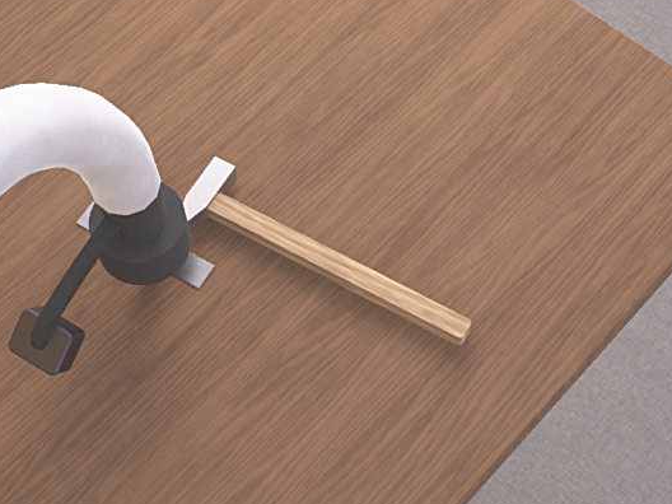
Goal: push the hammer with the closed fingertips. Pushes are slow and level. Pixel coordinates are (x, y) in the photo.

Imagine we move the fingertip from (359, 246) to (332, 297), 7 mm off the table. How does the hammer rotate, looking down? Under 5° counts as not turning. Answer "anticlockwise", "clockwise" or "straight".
clockwise
